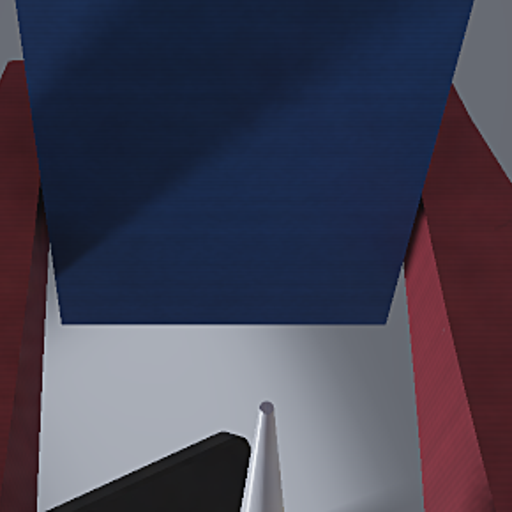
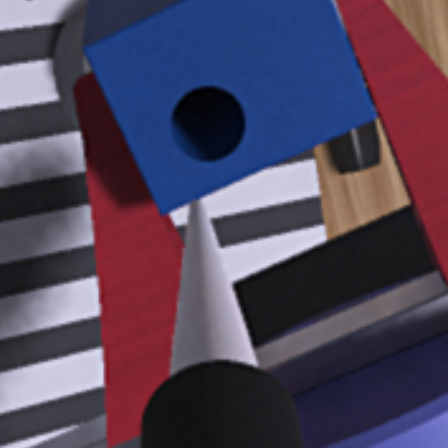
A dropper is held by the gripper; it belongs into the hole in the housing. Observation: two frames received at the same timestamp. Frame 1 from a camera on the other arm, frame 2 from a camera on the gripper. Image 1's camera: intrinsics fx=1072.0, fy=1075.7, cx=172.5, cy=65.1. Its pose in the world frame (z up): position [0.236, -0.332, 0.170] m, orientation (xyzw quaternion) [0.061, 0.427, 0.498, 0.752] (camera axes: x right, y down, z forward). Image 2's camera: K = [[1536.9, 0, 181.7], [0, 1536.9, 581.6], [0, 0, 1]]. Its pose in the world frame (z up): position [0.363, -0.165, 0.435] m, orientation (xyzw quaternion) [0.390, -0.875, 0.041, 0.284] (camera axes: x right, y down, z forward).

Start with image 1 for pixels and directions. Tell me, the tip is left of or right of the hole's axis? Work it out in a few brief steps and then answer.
Tip at (266, 407), hole at (268, 250)
Gap along the axis ≈ 40.7 mm
Pushed straight in, it lands at (289, 235)
Its miss has a component of 19.7 px right
Scale that way ≈ 9.16 px/mm
Offset = 19.7 / 9.16 = 2.2 mm
=> right
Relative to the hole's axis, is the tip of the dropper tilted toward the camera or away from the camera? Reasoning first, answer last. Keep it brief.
Tip at (266, 407)
20 mm back along its center line: (263, 479)
If it were straight, that would be at (258, 469)
The difference has a component of 9.5 px toward the camera
At about 6.5 px/mm, that's 9.5 / 6.5 = 1.5 mm
Its rear end leans asin(1.5 / 20) = 4° that way, so its tip points away from the camera
=> away
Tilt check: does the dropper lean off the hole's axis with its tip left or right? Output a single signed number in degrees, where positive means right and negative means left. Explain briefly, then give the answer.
Tip at (266, 407)
20 mm back along its center line: (263, 479)
If it were straight, that would be at (258, 469)
The difference has a component of 6.6 px right
At about 6.7 px/mm, that's 6.6 / 6.7 = 1.0 mm
Its rear end leans asin(1.0 / 20) = 3° that way, so its tip points left
=> -3
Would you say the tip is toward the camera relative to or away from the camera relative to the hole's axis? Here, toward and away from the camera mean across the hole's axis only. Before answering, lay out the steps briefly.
Image 1: tip at (266, 407), hole at (268, 250)
Image 2: tip at (197, 207), hole at (208, 124)
Let g be the gap along the axis, d the offset away from image 1's camera, and s the offset to the right in image 1
s ≈ 2.1 mm
In image 1 it looks 21.2 mm out along the axis: 0.57 g - 0.82 d + 0.01 s = 21.2
In image 2 it looks 8.9 mm out along the axis: 0.25 g - 0.89 d + 0.39 s = 8.9
Solving: g = 40.4 mm, d = 2.3 mm
=> away
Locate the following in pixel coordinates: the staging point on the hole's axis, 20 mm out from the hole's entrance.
(257, 344)
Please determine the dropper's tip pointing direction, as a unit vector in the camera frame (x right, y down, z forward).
[-0.04, -0.75, -0.66]
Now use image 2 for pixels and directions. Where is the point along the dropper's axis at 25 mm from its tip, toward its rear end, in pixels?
(206, 301)
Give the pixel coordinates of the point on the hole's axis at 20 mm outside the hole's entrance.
(215, 164)
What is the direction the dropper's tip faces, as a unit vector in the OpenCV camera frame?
[-0.03, -0.59, 0.81]
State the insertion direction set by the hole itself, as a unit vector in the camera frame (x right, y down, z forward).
[-0.03, -0.51, 0.86]
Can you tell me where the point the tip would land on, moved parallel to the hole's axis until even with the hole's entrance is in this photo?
(185, 119)
